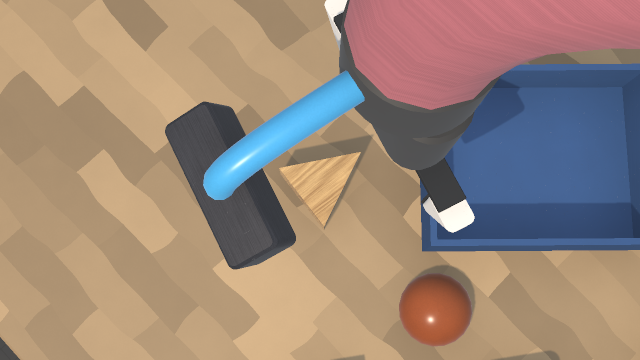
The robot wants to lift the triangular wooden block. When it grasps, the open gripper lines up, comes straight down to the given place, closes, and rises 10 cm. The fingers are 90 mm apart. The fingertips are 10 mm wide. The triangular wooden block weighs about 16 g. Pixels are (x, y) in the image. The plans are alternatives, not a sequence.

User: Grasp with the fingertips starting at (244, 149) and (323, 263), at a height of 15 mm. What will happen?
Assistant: The fingers miss it, and close on air.

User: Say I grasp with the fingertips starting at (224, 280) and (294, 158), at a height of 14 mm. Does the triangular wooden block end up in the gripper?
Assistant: No.
